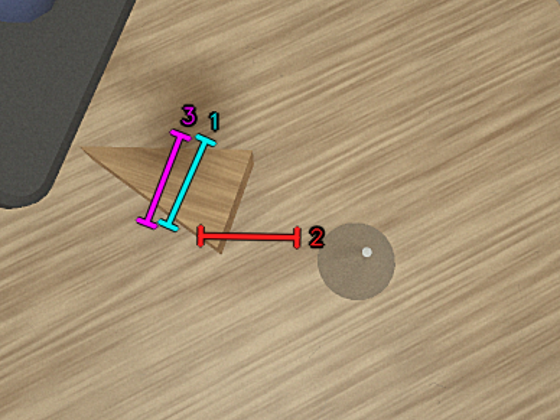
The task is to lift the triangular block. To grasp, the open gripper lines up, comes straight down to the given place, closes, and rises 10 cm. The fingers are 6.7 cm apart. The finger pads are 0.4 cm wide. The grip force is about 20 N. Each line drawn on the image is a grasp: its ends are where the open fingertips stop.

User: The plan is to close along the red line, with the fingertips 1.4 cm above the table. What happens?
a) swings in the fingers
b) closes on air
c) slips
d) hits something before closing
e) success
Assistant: d
